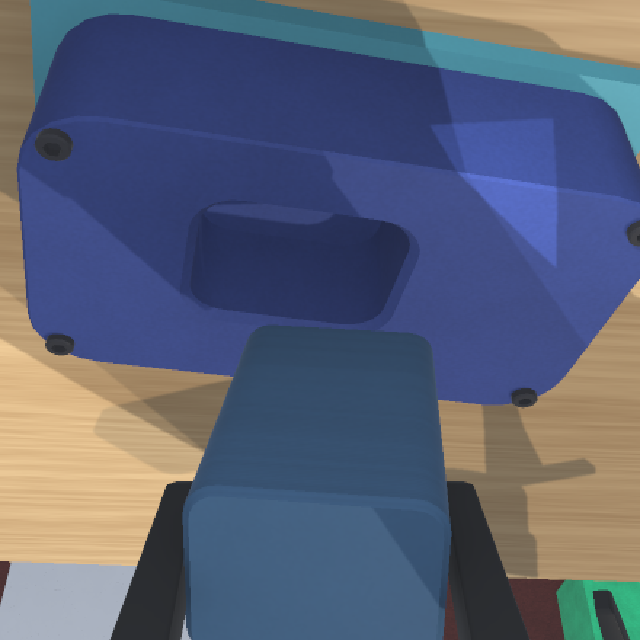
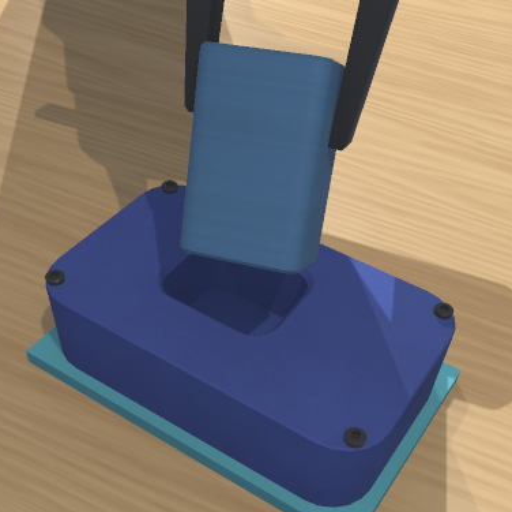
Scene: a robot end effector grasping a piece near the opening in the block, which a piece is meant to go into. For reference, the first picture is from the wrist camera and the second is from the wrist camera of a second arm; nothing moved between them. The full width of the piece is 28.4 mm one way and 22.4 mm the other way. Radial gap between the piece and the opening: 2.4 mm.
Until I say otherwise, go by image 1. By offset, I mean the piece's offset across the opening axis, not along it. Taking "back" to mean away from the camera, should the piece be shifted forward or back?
forward
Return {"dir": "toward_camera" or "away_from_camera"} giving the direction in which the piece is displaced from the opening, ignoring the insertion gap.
{"dir": "away_from_camera"}
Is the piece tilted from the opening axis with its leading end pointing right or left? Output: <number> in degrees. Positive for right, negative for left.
5
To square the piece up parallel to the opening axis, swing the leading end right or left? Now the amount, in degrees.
left, 5°
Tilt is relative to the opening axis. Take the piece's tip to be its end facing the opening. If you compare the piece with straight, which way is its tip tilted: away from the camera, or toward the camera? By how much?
Away from the camera, 30 degrees
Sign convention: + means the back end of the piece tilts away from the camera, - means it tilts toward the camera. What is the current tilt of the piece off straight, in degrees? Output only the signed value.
-30
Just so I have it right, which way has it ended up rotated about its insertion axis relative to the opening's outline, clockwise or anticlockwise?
Anticlockwise
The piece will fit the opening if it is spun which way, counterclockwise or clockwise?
clockwise
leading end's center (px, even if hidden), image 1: (338, 393)
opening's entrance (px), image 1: (296, 274)
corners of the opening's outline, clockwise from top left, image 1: (202, 201), (420, 232), (375, 335), (185, 311)
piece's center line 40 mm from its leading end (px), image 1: (315, 572)
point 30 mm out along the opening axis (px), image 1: (292, 444)
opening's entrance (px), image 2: (235, 280)
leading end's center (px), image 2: (249, 256)
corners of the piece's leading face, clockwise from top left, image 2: (178, 251), (212, 240), (315, 261), (292, 275)
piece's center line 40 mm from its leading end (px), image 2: (276, 66)
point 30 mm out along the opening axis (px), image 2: (239, 179)
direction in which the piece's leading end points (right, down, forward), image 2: [-0.14, 0.91, 0.38]
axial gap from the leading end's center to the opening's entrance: 17 mm
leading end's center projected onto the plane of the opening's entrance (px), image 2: (246, 308)
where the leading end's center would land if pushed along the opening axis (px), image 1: (336, 306)
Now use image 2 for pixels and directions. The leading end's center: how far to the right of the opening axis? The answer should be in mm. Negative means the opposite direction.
3
